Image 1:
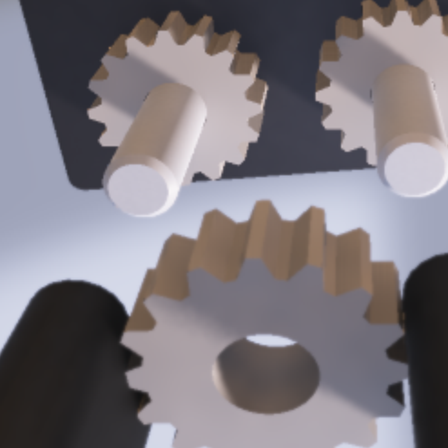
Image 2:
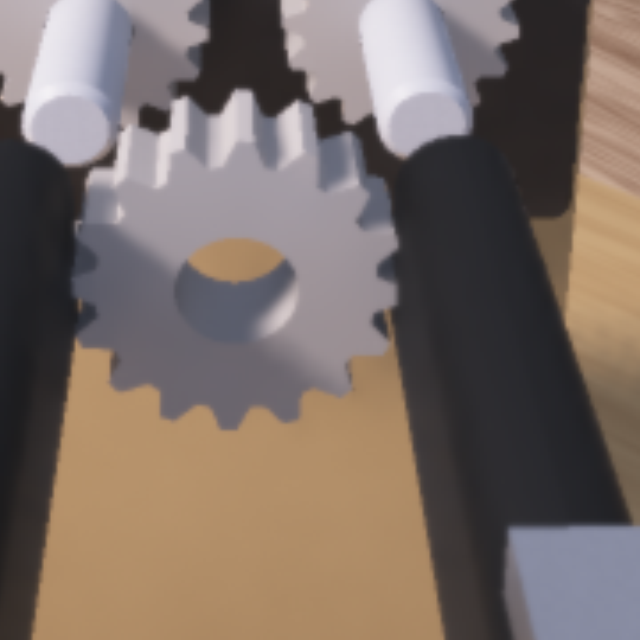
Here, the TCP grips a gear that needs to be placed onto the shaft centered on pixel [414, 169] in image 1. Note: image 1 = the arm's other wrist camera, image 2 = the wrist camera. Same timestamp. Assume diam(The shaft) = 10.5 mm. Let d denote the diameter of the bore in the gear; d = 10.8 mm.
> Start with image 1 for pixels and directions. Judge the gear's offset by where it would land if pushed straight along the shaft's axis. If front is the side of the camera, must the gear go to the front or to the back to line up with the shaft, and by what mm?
To the front, 3.8 mm.
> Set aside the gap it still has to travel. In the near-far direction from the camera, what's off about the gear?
It's too far from the camera.
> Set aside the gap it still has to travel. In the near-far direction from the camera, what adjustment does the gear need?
Move it nearer the camera.
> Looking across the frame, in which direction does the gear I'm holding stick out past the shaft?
To the left.
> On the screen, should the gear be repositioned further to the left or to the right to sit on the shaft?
It should be repositioned further to the right.
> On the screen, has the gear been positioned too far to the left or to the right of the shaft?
It has been positioned too far to the left.
